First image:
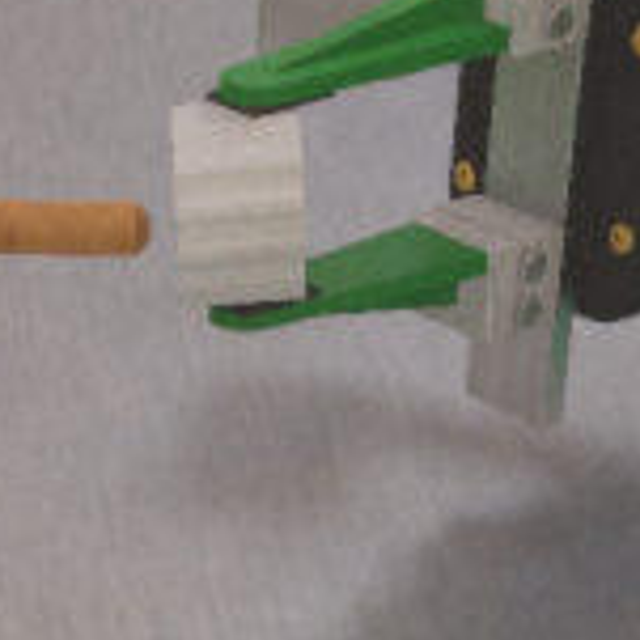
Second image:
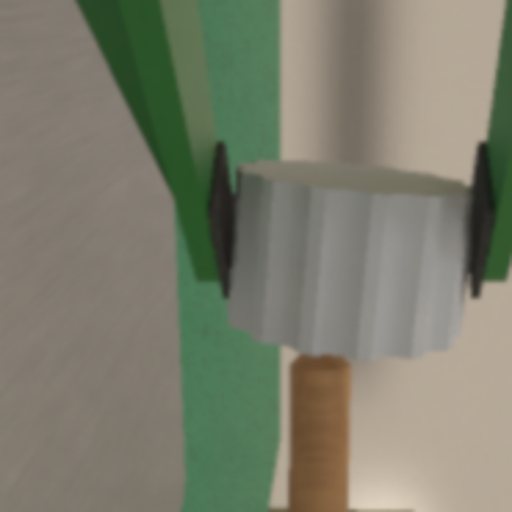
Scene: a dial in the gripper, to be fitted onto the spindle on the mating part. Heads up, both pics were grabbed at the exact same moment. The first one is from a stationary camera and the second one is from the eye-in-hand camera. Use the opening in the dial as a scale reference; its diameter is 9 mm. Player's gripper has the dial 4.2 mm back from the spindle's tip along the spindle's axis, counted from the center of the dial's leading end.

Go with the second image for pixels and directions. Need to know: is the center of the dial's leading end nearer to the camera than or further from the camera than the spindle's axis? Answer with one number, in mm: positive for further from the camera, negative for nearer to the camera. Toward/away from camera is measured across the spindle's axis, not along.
-1.9

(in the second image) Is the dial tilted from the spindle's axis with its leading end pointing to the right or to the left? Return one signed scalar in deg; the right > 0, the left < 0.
-4.0

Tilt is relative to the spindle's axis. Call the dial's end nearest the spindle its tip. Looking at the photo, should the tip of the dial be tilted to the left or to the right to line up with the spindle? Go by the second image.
To the right.

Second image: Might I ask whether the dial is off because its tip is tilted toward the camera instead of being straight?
No

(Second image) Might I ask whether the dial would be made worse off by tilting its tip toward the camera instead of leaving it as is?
No
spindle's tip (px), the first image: [149, 229]
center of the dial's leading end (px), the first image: [175, 208]
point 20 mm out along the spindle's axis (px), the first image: [270, 232]
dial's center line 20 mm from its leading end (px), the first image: [297, 197]
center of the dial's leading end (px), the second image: [343, 323]
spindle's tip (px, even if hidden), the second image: [320, 350]
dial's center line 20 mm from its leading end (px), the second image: [357, 179]
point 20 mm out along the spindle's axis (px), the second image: [323, 207]
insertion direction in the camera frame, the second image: [-0.02, 0.99, 0.15]
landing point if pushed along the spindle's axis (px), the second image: [342, 353]
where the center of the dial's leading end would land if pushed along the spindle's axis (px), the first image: [150, 207]

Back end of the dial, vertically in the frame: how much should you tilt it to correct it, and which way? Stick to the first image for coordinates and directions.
5.9°, down

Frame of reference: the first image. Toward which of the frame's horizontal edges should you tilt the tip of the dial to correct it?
Toward the top edge

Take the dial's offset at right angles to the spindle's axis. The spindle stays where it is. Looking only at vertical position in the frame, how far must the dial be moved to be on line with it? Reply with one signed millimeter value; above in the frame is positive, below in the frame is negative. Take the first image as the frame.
-3.5 mm
